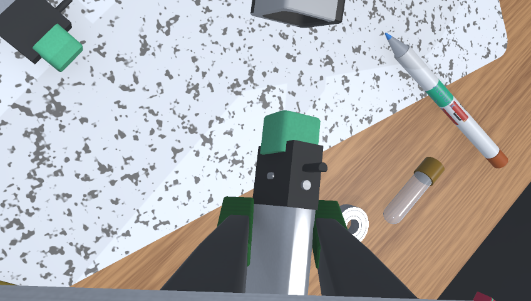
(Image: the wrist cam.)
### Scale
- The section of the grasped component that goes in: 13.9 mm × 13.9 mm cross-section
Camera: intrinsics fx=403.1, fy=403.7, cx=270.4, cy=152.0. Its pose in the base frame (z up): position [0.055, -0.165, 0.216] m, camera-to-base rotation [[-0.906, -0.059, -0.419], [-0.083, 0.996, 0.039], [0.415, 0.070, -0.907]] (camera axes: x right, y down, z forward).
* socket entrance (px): (294, 19)
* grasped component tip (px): (291, 117)
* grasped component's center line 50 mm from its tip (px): (274, 285)
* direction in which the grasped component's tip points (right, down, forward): [0.11, -0.98, 0.14]
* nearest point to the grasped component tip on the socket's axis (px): (281, 116)
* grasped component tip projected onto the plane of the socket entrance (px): (305, 19)

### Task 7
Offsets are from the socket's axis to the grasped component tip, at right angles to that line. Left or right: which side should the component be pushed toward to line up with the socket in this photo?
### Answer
left

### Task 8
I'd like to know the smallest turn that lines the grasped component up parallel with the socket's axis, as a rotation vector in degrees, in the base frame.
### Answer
[-15, 1, 6]

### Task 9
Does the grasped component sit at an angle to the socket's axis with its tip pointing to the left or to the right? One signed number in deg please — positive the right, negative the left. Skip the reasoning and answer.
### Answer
-1.8

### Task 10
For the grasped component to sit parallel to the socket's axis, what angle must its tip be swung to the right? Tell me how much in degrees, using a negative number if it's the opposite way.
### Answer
1.8

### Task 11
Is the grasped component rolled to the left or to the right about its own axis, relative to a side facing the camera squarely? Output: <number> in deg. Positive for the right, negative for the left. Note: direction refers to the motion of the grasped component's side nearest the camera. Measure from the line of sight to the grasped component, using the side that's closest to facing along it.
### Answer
30.4

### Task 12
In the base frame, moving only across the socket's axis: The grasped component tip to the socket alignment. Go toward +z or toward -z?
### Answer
-z

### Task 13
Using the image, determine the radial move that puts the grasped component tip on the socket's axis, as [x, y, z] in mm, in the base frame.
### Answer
[2.2, -0.3, -2.8]

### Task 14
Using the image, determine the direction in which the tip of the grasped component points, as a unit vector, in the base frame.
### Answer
[-0.10, -0.98, -0.15]

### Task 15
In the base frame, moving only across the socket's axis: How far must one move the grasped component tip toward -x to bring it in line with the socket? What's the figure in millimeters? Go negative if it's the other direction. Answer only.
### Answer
-2.2

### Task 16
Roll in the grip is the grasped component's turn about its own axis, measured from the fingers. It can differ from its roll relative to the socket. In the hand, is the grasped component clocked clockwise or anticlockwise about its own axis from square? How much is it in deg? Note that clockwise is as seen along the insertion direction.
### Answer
clockwise, 27.2 degrees

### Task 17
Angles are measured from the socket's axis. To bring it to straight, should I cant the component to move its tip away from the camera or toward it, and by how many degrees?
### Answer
Tip toward the camera, 16.1°
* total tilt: 16.2 degrees
